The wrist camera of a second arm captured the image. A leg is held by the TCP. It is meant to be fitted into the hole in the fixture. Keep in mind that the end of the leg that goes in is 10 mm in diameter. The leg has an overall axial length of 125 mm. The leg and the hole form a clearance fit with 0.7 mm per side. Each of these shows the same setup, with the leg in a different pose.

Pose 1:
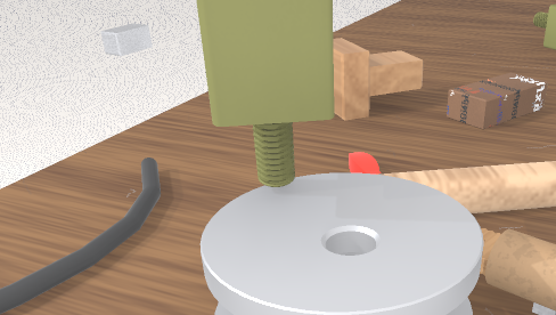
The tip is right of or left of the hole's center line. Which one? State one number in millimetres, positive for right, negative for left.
-17.1
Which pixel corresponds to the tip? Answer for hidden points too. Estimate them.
(276, 177)
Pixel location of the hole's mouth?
(350, 239)
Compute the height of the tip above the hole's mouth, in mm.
2.8 mm

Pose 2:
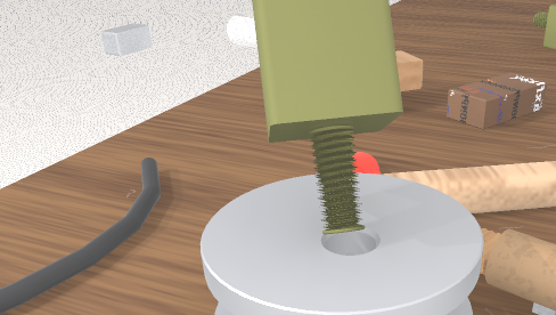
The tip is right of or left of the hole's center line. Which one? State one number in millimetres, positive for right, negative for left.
-1.5
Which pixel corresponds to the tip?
(343, 231)
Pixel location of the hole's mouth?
(350, 239)
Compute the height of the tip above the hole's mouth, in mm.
2.3 mm

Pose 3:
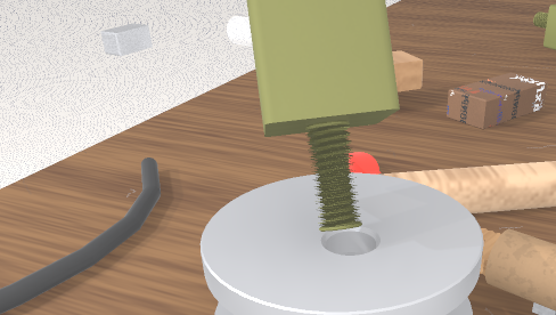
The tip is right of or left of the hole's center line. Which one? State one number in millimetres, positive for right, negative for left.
-2.2
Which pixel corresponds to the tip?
(340, 228)
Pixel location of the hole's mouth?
(350, 239)
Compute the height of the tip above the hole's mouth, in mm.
3.2 mm

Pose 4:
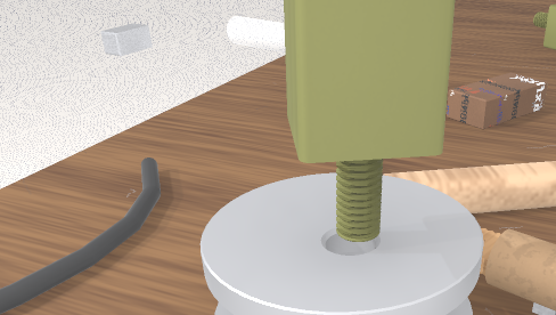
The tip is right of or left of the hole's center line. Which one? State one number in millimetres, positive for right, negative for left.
1.6
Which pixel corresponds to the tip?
(358, 231)
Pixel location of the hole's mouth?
(350, 239)
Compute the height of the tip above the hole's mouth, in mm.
2.8 mm

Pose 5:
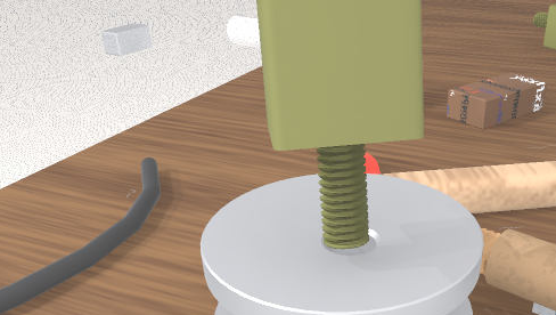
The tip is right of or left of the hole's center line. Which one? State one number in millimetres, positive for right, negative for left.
-1.0
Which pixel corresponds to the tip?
(346, 241)
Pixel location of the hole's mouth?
(350, 239)
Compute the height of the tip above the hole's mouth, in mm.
4.5 mm

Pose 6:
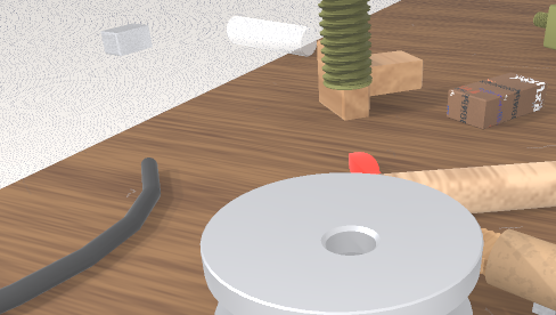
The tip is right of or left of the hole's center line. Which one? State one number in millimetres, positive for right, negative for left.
-0.2
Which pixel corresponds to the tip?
(347, 83)
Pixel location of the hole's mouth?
(350, 239)
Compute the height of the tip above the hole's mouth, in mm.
34.1 mm

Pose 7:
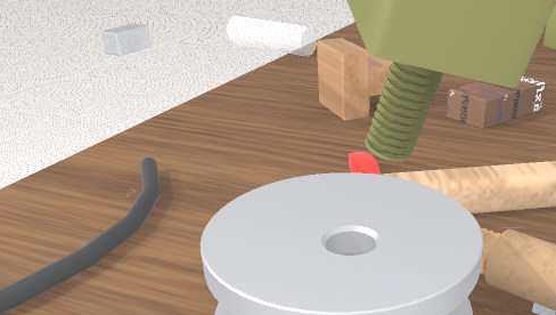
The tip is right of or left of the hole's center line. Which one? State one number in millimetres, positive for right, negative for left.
7.7
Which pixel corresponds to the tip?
(387, 149)
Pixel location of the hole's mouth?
(350, 239)
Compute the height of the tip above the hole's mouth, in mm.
22.4 mm
